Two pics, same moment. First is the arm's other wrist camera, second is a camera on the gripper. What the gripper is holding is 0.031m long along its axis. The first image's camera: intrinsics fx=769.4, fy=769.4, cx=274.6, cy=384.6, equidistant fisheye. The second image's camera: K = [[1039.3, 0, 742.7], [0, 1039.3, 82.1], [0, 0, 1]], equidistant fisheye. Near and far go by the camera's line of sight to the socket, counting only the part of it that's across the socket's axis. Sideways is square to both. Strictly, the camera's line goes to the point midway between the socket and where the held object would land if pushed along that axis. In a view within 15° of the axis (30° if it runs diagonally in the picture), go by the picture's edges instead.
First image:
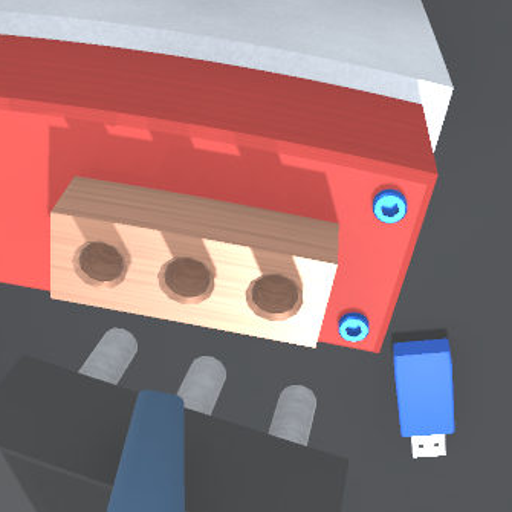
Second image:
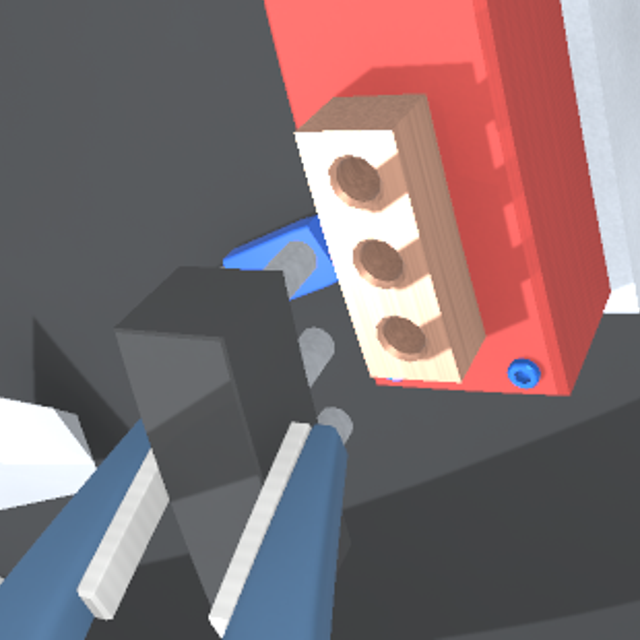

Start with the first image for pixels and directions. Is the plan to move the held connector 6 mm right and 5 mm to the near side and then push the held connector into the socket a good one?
Not yet. That move goes the wrong way. Tilt the held connector's back end 7° right and 6° to the far side, pivoting on its leading end. Twist it 4° counterclockwise, as seen from its back end. Shift the held connector 6 mm left and 5 mm to the near side. Then push it straight in.
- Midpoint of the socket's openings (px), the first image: (186, 281)
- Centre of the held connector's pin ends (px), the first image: (208, 371)
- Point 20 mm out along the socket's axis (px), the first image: (155, 379)
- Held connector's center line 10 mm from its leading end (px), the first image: (187, 417)
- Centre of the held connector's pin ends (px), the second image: (317, 343)
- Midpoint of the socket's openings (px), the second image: (379, 264)
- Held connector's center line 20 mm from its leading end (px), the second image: (253, 432)
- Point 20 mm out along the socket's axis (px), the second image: (310, 356)
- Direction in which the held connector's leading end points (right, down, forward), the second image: [0.02, -0.28, 0.96]
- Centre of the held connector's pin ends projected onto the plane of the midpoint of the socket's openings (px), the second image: (352, 297)
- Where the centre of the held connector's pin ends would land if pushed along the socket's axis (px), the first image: (220, 321)
